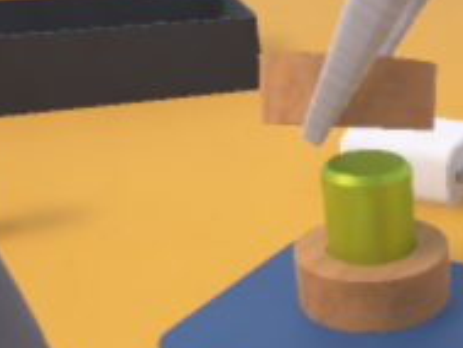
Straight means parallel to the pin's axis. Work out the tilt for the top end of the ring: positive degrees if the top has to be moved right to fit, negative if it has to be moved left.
-5°

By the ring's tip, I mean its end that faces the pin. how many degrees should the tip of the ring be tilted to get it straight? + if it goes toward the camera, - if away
-16°

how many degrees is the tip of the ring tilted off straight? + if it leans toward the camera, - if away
+16°

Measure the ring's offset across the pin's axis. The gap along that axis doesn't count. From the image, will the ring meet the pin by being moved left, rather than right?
No
